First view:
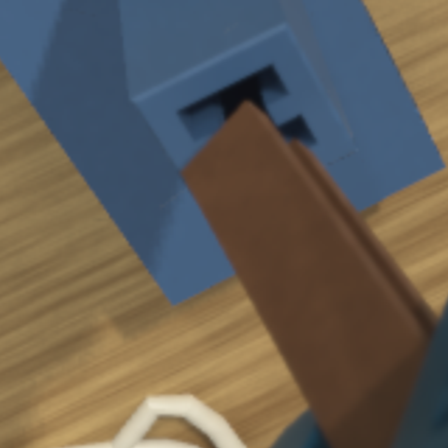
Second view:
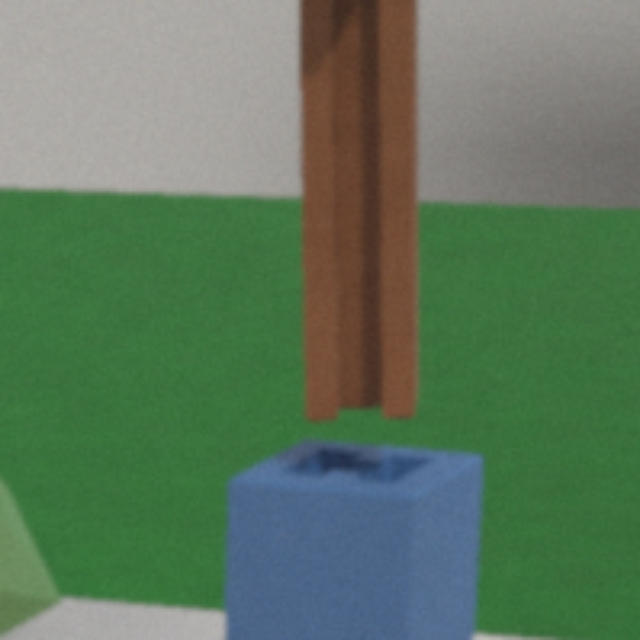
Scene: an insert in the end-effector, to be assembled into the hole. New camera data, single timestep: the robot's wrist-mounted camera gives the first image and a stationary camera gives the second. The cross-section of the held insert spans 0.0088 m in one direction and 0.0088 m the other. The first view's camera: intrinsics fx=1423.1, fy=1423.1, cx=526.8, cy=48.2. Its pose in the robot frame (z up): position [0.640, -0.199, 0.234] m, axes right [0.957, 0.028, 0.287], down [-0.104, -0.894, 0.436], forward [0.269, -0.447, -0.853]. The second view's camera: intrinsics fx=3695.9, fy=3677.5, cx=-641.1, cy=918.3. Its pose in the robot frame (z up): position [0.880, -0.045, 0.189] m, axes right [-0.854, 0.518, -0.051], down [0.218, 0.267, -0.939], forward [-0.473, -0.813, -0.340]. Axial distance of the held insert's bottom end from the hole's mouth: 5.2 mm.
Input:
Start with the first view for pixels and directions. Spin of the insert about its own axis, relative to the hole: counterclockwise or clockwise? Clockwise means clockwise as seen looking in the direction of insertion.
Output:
Counterclockwise
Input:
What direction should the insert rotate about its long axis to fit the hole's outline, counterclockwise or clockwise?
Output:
Clockwise
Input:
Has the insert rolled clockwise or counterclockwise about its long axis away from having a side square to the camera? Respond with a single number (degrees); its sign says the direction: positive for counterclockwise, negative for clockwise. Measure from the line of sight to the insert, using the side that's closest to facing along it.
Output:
17
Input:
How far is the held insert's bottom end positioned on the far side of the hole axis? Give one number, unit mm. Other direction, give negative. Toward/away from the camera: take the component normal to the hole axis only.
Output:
0.3
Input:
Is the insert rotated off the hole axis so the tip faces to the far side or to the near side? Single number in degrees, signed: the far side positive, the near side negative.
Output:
3
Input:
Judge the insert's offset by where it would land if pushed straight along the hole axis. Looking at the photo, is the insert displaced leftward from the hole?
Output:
Yes
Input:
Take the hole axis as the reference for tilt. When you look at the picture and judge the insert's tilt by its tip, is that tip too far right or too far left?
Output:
The tip is too far left.
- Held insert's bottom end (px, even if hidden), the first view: [246, 160]
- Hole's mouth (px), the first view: [248, 127]
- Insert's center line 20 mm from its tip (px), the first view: [312, 260]
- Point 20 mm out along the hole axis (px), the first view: [276, 243]
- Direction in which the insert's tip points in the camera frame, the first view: [-0.43, -0.34, 0.84]
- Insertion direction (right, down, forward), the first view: [-0.29, -0.44, 0.85]
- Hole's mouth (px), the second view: [356, 465]
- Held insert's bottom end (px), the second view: [362, 403]
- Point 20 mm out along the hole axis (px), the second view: [366, 231]
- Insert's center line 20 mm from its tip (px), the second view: [360, 176]
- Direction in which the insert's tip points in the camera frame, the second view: [0.14, 0.87, 0.47]
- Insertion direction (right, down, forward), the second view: [0.05, 0.94, 0.34]
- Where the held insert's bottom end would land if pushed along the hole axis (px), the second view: [360, 463]
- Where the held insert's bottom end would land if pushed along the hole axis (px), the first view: [239, 132]
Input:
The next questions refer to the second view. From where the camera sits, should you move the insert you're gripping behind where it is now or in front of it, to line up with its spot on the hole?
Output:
In front
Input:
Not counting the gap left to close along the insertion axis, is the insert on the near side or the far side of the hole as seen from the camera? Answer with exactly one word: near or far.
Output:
far
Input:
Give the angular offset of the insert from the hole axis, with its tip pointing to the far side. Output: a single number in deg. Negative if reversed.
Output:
10
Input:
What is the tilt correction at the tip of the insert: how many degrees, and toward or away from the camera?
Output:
10° toward the camera
